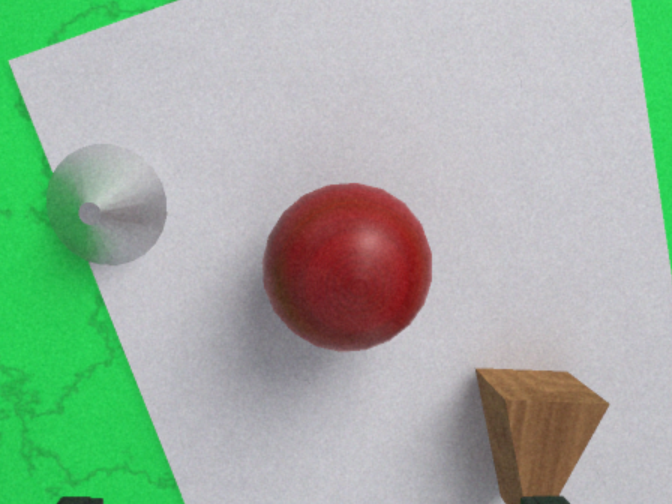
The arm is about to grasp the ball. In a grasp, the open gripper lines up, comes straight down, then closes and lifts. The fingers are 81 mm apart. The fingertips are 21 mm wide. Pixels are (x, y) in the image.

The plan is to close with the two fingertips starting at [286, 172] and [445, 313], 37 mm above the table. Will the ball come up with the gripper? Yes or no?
Yes
